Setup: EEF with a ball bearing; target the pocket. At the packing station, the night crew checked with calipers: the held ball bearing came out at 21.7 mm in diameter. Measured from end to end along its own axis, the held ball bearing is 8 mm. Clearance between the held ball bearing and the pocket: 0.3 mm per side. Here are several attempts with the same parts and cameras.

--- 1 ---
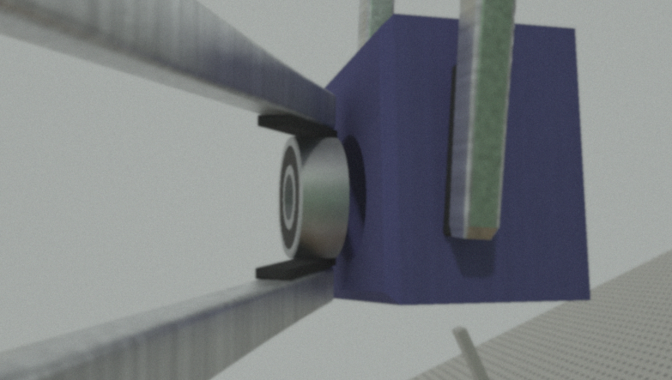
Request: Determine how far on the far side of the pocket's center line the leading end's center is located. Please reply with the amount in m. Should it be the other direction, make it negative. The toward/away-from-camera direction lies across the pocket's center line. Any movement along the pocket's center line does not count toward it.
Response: 0.0000
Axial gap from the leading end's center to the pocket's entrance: 0.0028 m

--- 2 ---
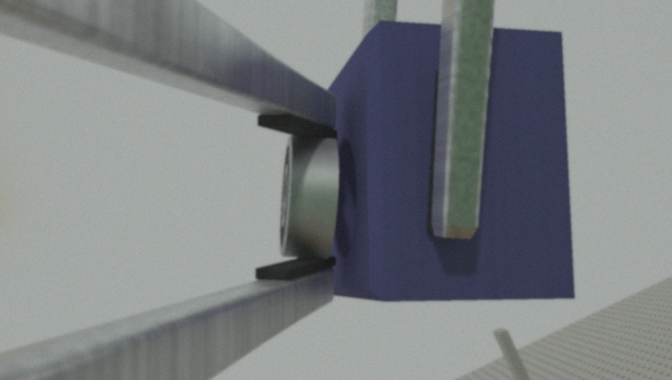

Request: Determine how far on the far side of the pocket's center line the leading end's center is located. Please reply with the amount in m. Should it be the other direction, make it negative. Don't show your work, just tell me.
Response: -0.0048
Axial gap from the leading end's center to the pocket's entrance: 0.0034 m

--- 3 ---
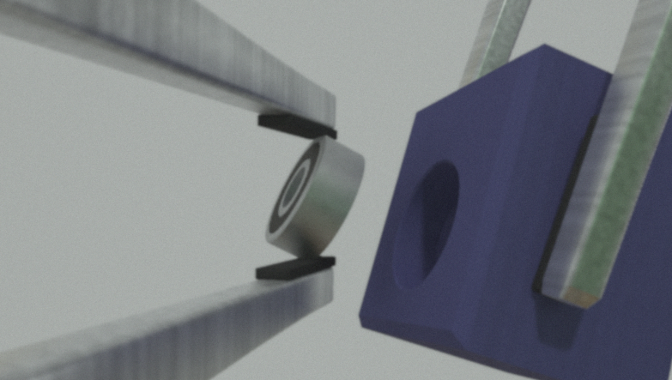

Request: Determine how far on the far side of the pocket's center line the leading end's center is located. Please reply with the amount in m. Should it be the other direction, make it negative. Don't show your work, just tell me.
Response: 0.0136
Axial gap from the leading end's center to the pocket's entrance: 0.0121 m

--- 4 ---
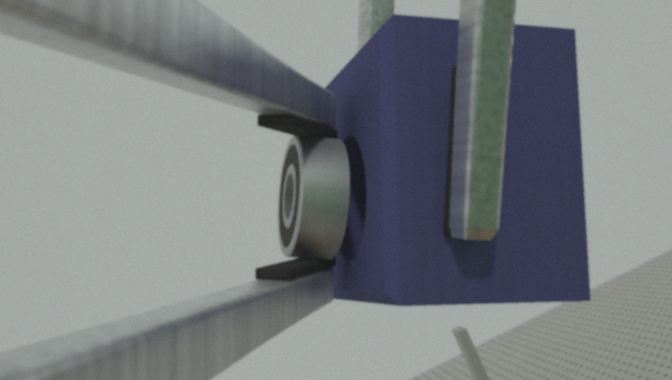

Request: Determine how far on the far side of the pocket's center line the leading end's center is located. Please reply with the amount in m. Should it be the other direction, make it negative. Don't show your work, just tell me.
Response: -0.0001
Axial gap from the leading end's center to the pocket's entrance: 0.0028 m

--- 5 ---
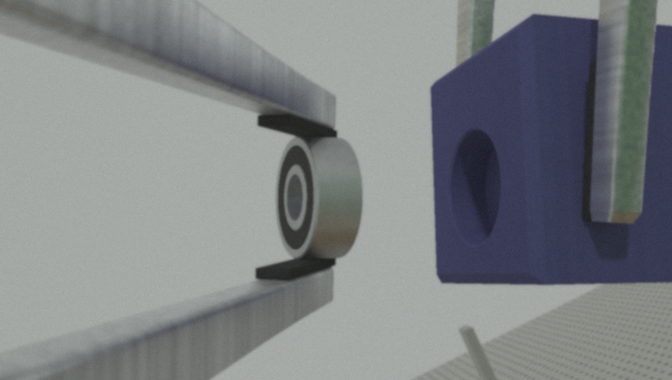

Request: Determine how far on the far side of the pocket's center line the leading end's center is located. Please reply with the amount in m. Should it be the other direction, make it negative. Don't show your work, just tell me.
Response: -0.0016
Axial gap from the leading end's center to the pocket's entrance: 0.0274 m

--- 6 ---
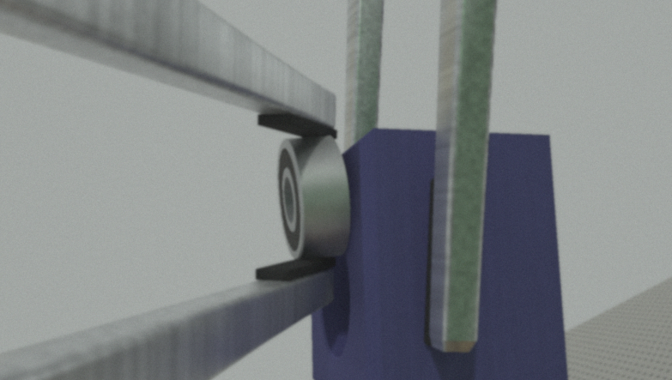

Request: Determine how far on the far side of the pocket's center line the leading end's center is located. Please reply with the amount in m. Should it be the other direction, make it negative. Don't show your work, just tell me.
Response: -0.0053
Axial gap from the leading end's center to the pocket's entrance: 0.0013 m

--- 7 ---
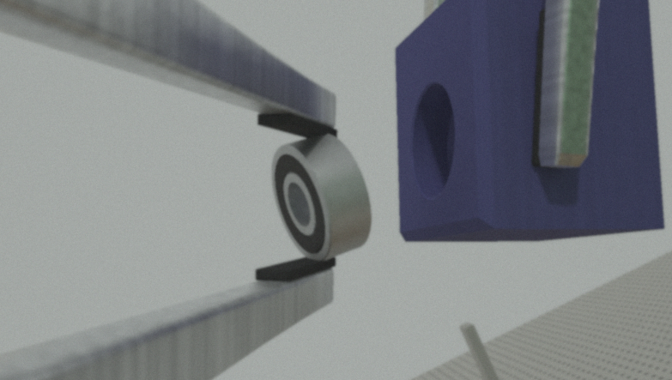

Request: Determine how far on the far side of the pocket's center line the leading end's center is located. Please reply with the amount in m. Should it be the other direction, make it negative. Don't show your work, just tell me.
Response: -0.0053
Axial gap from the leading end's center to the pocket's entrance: 0.0197 m

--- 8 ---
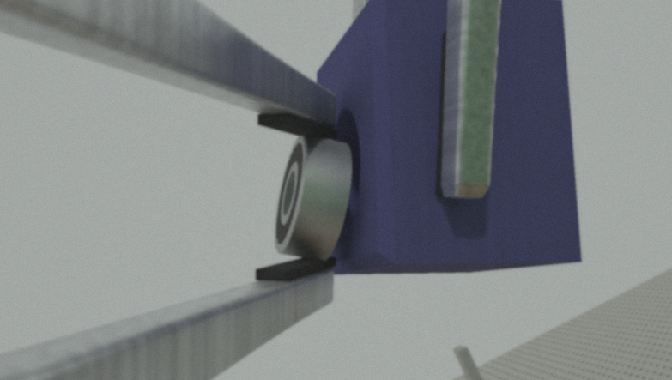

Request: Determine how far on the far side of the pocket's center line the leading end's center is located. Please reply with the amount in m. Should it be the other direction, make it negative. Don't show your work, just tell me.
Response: -0.0026
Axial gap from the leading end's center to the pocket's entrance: 0.0025 m
